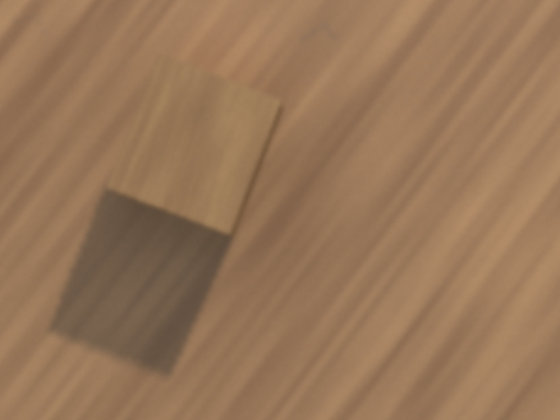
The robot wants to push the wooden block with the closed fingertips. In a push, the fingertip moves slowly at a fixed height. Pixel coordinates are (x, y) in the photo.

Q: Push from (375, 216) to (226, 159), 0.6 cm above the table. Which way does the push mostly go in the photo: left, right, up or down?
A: left

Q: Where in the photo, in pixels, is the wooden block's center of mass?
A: (196, 147)

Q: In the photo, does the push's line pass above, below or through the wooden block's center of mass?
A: Through it

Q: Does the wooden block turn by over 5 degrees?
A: No
